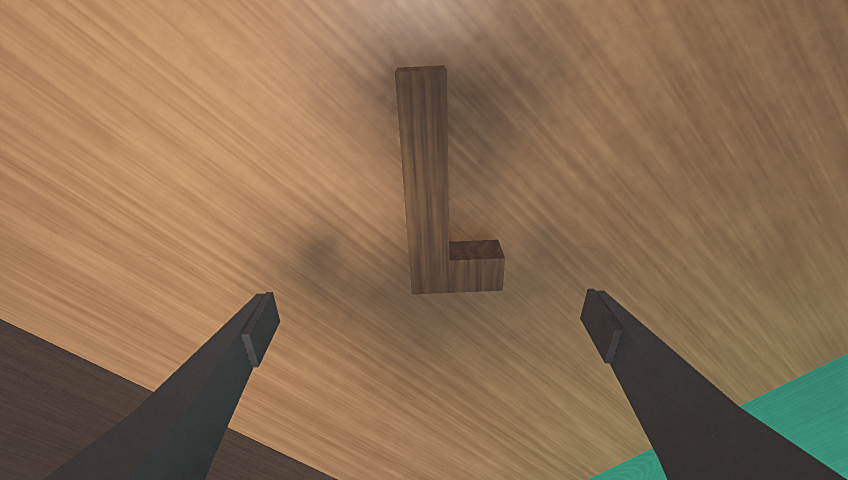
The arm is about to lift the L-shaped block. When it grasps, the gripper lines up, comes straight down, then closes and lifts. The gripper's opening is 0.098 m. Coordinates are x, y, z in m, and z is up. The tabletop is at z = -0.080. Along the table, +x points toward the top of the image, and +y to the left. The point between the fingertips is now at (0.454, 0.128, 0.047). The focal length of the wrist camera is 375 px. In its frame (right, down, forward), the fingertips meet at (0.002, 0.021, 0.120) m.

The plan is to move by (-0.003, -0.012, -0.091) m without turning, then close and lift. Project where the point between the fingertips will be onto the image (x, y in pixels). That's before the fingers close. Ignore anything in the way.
(448, 200)

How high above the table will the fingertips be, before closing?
0.036 m

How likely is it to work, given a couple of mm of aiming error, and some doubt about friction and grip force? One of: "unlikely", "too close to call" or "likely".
unlikely

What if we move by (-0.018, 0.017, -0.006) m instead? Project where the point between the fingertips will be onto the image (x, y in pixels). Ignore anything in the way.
(382, 334)

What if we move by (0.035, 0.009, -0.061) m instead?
(405, 145)

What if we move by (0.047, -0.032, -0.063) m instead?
(506, 113)

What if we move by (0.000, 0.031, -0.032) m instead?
(350, 253)
